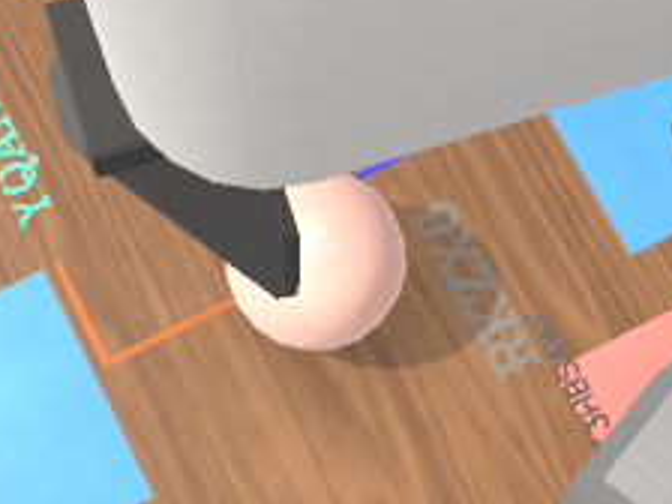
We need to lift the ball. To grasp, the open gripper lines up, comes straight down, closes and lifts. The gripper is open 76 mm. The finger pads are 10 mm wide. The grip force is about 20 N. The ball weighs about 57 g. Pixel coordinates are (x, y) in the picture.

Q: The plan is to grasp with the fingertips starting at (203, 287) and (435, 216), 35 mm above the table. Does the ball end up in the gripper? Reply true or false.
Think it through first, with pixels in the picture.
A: Way in: clear.
The fingers overlap it by 22 mm from their tips.
Width at the pads: 54 mm
Once gripped, the pads press on it about 10° from head-on.
Weight: about 57 g
Center of mass: (315, 260), 1 mm horizontally from the middle of where it's gripped
The pads can hold that.
Answer: true
